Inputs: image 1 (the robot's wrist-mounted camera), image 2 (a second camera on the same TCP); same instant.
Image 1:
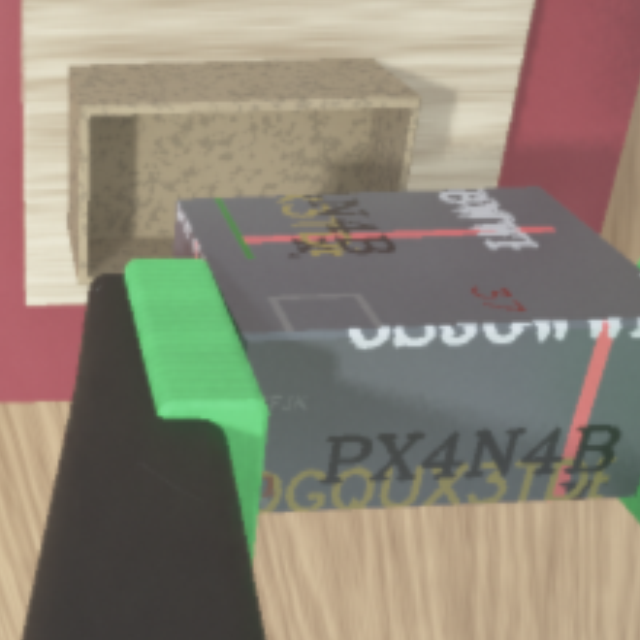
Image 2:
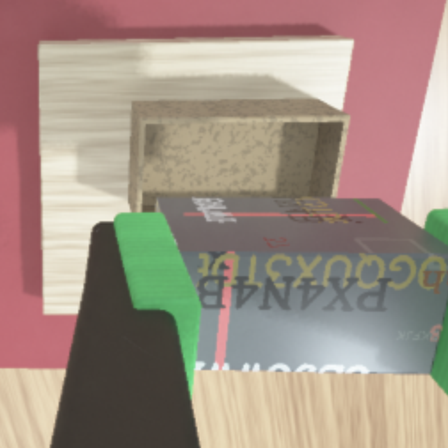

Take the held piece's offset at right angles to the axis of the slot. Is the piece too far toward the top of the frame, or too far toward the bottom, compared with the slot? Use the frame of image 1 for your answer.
Too far toward the top

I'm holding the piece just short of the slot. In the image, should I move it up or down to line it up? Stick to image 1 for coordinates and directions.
down

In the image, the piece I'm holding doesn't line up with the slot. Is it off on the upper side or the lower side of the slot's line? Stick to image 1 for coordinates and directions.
upper

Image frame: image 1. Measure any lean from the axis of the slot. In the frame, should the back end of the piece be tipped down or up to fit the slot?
up

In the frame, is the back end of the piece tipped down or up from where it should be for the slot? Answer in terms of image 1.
down

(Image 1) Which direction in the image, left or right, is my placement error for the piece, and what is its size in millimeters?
Right, 4 mm

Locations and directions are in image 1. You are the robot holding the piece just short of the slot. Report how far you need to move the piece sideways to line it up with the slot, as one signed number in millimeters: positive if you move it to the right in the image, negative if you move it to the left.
-4 mm

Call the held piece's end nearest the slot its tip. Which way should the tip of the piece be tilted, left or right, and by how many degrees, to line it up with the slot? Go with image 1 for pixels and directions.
Right, 2 degrees

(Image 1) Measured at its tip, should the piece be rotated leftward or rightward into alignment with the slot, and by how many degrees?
Rightward, 2°

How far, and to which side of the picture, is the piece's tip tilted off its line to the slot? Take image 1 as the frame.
2° to the left
